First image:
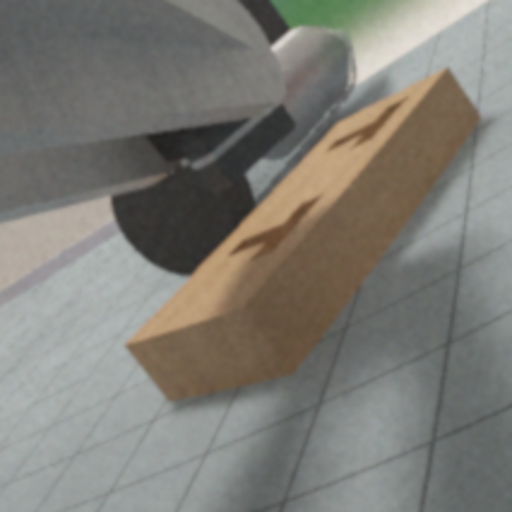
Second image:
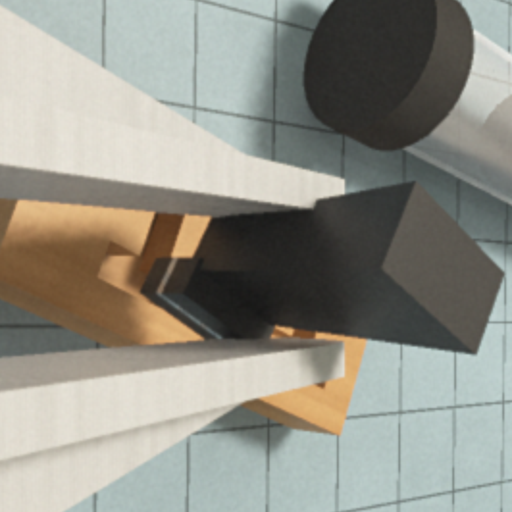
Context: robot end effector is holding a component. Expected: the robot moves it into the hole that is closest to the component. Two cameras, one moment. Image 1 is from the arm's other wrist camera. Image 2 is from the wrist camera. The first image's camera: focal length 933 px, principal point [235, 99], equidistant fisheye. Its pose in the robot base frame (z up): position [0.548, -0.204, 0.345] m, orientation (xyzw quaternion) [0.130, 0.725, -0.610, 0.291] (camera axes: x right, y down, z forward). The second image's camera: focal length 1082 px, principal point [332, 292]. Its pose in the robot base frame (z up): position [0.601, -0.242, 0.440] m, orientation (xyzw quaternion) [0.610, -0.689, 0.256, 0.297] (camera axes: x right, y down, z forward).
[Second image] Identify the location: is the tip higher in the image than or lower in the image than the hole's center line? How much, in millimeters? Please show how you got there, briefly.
Tip at [200, 272], hole at [158, 248]
Gap along the axis ≈ 11.6 mm
Pushed straight in, it lands at [149, 272]
Its miss has a component of 24.4 px toward the bottom of the picture
Scale that way ≈ 6.89 px/mm
Offset = 24.4 / 6.89 = 3.5 mm
Final answer: 3.5 mm lower

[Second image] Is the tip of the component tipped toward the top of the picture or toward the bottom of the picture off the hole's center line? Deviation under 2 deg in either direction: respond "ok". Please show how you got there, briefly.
Tip at [200, 272]
30 mm back along its center line: [362, 271]
If it were straight, that would be at [362, 271]
The difference has a component of 0.0 px toward the top of the picture
At about 8.46 px/mm, that's 0.0 / 8.46 = 0.0 mm
Its tail end leans asin(0.0 / 30) = 0° that way
Final answer: ok

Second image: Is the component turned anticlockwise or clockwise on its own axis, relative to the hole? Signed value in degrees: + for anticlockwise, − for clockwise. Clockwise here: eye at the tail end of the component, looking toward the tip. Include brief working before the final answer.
Across its tip, its midline runs from [178, 320] to [222, 226]
Matched to the hole, that would run from [184, 323] to [217, 222]
So it's rolled about 8° clockwise
Final answer: -8

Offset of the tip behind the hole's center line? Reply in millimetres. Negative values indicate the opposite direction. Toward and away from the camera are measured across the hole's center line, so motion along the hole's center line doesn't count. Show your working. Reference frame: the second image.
The second image: tip at [200, 272], hole at [158, 248]
The first image: tip at [237, 168], hole at [265, 235]
Let g be the gap along the axis, d the offset away from the second image's camera, and s the offset downward in the second image
s ≈ 3.5 mm
In the second image it looks 5.6 mm out along the axis: 0.6 g + 0.8 d - 0.01 s = 5.6
In the first image it looks 10.6 mm out along the axis: 0.98 g + 0.2 d - 0.09 s = 10.6
Solving: g = 11.5 mm, d = -1.5 mm
Final answer: -1.5
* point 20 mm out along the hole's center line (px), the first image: [189, 131]
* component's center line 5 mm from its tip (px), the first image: [218, 141]
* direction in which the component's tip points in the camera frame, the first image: [0.58, 0.81, 0.09]
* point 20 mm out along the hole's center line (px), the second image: [250, 245]
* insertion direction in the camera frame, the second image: [-0.72, -0.01, 0.69]
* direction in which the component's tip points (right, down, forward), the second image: [-0.72, -0.01, 0.69]
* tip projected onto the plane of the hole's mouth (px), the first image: [281, 229]
